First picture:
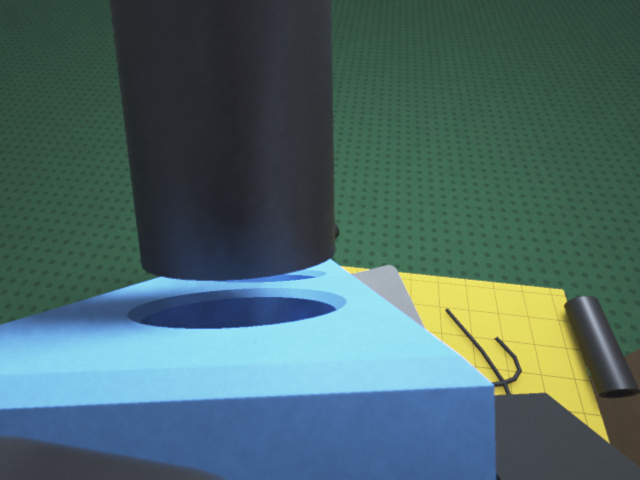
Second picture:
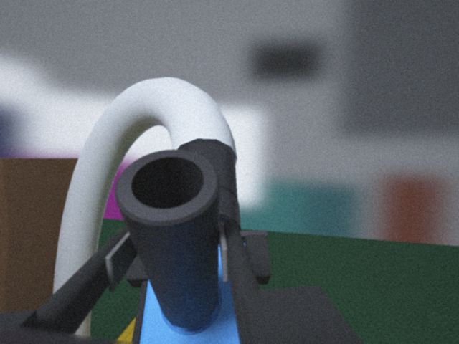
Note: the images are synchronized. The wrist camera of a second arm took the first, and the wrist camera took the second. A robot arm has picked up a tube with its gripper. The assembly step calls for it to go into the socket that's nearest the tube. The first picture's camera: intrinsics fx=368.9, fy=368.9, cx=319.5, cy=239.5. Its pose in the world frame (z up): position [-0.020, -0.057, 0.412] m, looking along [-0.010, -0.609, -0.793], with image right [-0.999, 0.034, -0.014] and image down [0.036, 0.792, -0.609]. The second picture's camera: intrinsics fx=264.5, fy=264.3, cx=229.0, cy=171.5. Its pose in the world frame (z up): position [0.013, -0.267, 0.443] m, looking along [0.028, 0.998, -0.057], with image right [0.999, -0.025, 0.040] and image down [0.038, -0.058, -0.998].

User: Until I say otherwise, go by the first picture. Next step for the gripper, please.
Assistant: Swing the tube's tail end 2° right and 10° away from the camera, pivoting on its tip. Then push it straight in.
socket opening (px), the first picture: (243, 302)
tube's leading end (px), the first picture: (243, 253)
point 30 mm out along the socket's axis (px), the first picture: (239, 153)
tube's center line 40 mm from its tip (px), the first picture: (229, 36)
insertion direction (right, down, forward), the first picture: [0.02, 1.00, 0.01]
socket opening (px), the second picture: (191, 299)
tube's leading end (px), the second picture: (189, 296)
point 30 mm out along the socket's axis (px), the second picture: (186, 290)
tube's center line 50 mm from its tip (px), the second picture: (182, 258)
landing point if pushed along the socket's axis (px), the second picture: (190, 298)
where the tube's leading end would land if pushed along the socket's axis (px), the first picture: (244, 302)
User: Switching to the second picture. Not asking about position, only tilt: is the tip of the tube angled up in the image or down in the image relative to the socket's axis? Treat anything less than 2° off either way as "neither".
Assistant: down
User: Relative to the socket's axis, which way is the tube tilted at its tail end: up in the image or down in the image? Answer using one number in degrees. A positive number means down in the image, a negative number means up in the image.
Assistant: -10
